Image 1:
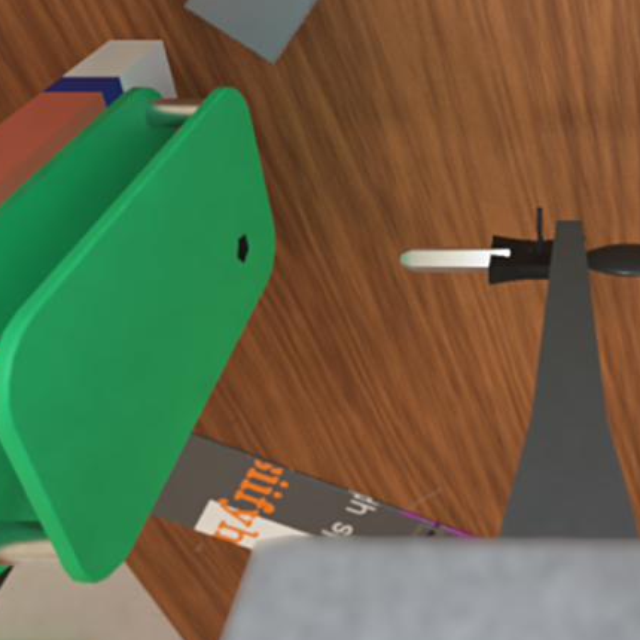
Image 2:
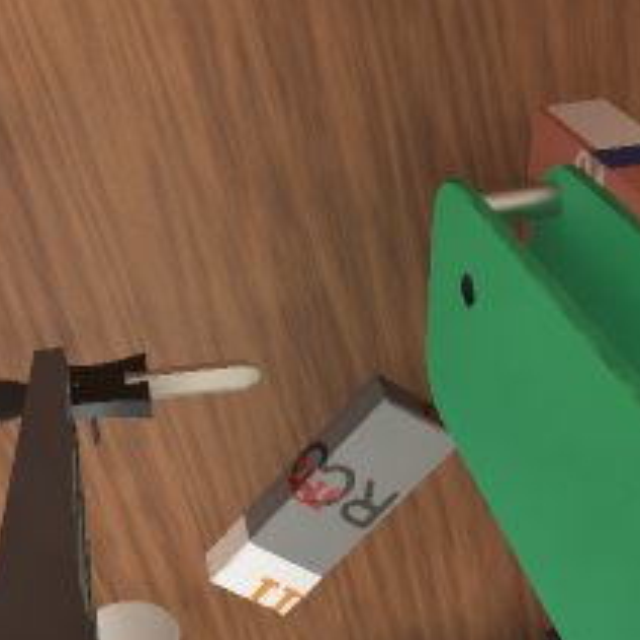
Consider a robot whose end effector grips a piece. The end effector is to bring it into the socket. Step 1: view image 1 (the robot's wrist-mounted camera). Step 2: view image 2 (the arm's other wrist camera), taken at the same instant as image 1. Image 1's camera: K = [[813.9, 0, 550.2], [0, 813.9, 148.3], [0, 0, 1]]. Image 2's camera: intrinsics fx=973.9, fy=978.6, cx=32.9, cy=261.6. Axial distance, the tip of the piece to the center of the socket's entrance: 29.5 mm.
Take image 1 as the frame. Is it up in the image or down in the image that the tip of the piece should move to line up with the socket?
up
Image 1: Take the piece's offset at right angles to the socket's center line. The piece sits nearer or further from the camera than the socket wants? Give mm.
Nearer, 9 mm.
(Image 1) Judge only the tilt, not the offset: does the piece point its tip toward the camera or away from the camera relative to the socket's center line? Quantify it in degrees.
0 deg
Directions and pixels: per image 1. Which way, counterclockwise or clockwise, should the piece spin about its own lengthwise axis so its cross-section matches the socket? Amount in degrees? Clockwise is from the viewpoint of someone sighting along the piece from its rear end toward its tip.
counterclockwise, 5 deg
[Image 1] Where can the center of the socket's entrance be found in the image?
[242, 248]
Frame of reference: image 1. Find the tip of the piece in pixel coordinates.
[401, 259]
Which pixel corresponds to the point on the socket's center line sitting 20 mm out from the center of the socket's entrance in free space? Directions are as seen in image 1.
[357, 248]
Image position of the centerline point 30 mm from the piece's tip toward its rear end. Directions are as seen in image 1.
[587, 259]
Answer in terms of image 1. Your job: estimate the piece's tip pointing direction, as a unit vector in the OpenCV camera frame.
[-1.00, 0.00, 0.02]
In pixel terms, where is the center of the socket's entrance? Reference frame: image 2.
[467, 290]
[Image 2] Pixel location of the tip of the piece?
[258, 373]
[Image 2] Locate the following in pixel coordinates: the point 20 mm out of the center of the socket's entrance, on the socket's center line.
[316, 307]
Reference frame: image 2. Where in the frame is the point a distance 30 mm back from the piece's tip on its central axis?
[33, 397]
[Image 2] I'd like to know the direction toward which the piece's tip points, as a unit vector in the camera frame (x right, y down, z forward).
[0.99, -0.12, -0.09]
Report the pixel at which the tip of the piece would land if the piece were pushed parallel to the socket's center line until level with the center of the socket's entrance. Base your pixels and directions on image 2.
[488, 347]
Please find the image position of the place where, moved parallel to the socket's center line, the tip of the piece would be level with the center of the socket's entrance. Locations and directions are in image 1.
[221, 258]
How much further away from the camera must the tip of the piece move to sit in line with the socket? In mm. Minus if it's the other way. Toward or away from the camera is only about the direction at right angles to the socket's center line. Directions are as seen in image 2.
4
